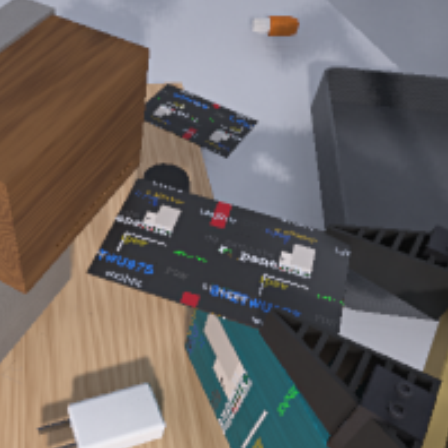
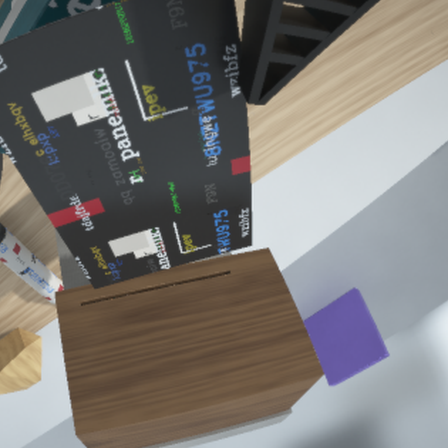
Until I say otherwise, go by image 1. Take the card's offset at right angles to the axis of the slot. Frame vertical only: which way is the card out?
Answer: Toward the bottom
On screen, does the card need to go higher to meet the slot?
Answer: Yes
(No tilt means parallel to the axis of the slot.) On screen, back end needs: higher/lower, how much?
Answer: Lower, 8°
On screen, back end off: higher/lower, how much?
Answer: Higher, 8°
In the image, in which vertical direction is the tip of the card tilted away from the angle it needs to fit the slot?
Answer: Down
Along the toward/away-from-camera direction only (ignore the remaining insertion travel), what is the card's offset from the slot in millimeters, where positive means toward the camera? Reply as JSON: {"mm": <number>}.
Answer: {"mm": 4.2}
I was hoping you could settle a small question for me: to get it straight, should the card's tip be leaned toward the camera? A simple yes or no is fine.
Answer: No
